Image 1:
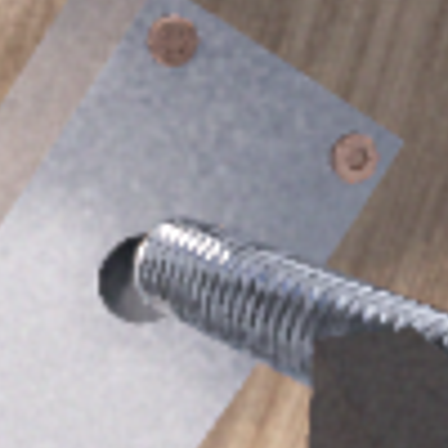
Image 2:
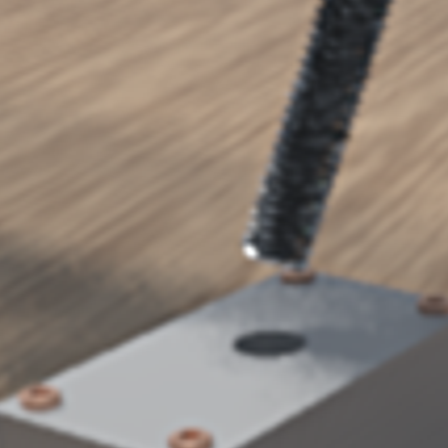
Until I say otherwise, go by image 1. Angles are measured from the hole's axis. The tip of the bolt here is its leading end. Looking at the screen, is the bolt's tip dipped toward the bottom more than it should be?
Yes

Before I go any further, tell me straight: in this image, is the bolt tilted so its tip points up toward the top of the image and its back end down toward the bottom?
No

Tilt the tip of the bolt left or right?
Right

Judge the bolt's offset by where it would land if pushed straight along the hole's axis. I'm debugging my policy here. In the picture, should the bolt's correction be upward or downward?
Downward
